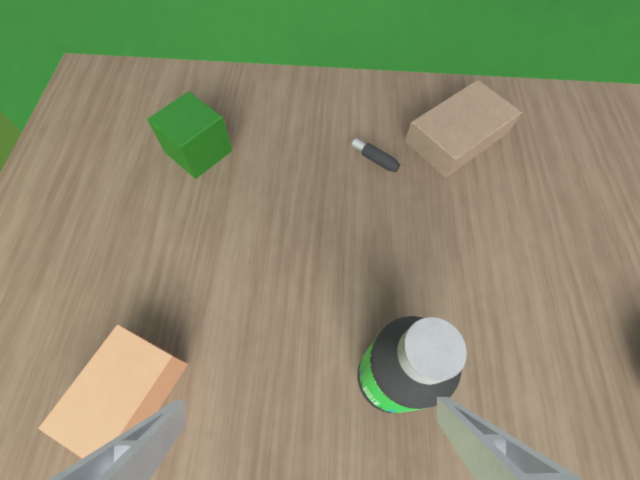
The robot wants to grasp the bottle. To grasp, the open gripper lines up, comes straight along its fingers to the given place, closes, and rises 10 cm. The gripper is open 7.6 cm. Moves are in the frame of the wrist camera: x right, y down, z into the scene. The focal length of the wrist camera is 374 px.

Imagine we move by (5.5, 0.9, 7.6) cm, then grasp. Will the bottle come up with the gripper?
Yes
